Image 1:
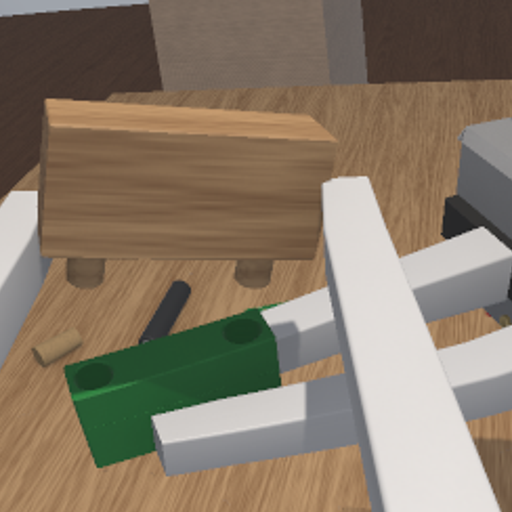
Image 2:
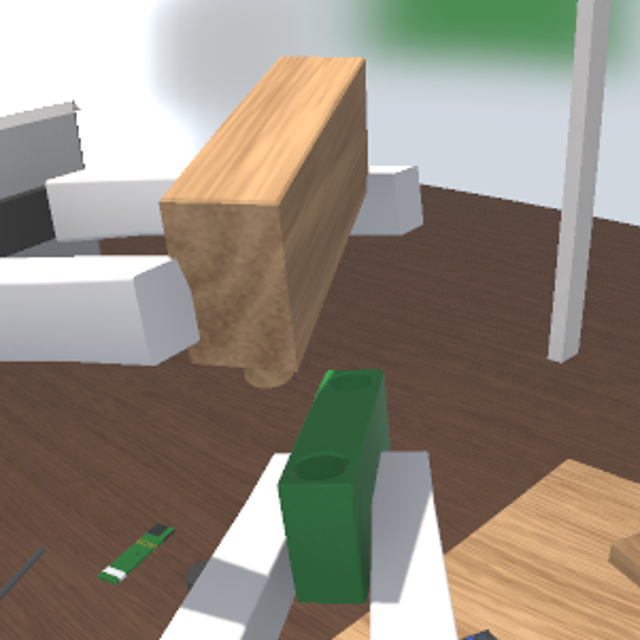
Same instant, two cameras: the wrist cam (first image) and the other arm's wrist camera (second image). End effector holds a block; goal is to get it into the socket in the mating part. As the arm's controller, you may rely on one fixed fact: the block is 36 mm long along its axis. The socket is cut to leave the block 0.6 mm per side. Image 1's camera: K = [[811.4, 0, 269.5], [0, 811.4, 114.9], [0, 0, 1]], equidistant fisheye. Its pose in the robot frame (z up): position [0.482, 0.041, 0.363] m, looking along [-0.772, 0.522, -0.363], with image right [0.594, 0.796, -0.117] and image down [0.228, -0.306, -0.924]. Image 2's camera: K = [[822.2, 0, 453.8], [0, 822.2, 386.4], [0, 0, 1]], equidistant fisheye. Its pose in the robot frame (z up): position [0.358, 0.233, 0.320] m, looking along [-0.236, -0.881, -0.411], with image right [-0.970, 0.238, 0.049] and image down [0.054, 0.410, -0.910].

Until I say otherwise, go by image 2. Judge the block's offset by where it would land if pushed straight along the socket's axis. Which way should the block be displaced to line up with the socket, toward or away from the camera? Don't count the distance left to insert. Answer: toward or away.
away
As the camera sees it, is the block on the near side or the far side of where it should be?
the near side
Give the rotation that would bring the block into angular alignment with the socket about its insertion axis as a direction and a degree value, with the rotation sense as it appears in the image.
anticlockwise 4 deg
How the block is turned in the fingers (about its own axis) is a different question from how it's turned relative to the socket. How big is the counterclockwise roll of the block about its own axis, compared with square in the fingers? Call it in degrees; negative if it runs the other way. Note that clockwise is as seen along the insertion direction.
+21
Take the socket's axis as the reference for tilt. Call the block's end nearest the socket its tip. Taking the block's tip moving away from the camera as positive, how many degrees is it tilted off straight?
18°
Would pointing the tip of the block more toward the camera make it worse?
No
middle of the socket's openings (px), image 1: (168, 352)
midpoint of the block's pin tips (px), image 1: (170, 281)
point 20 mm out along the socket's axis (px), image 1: (152, 284)
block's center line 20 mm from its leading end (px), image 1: (181, 193)
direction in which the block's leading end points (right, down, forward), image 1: [-0.16, 0.95, 0.27]
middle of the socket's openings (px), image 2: (336, 418)
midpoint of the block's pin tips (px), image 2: (297, 307)
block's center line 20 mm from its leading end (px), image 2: (286, 204)
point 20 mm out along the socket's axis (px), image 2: (326, 315)
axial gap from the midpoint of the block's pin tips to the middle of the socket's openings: 22.6 mm
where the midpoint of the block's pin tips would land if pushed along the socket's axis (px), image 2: (311, 426)
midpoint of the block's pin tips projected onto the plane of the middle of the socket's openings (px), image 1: (186, 360)
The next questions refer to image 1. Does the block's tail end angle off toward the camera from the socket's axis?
no
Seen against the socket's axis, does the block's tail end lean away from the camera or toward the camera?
away
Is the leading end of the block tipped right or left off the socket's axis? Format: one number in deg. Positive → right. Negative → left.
-16
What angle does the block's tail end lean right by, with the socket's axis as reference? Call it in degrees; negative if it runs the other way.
+16
